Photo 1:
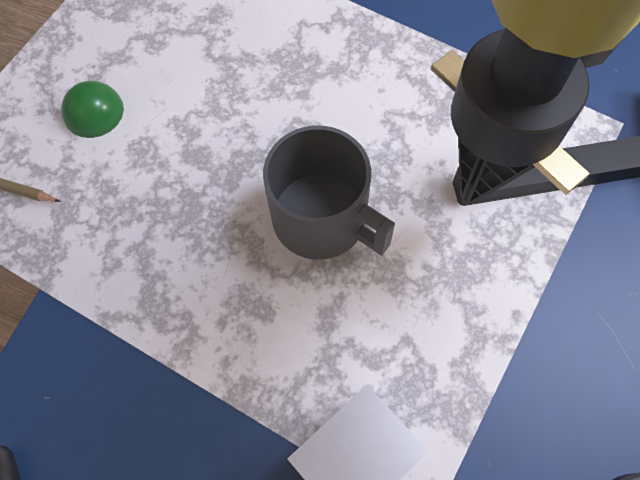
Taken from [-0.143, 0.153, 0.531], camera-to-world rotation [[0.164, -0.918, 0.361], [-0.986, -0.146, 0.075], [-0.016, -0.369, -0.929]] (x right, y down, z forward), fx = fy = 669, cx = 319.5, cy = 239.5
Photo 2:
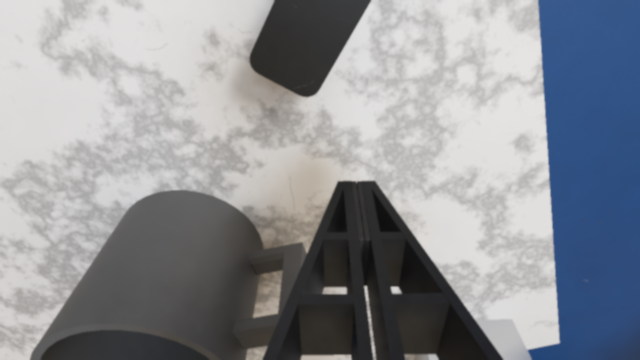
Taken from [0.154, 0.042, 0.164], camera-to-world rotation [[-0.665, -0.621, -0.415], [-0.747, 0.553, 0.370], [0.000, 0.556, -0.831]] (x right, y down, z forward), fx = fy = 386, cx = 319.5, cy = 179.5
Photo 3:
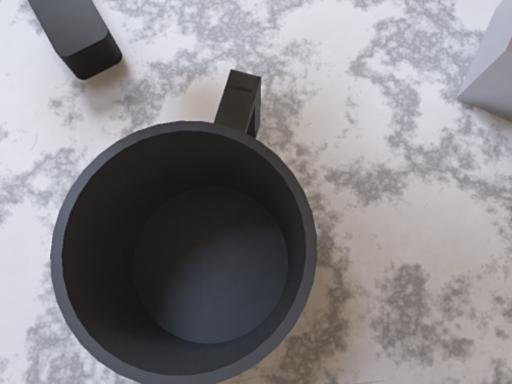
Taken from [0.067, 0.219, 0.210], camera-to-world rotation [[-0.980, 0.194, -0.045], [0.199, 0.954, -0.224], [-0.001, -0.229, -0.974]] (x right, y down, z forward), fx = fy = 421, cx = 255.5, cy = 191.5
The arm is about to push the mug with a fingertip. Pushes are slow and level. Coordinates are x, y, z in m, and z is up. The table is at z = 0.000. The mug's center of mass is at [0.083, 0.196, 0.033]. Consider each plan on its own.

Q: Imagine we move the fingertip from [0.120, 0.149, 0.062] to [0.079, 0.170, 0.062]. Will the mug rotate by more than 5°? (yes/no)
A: yes

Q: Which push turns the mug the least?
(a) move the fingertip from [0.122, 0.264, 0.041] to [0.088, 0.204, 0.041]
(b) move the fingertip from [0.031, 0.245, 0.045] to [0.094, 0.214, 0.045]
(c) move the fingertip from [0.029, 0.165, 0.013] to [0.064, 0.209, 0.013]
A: (a)
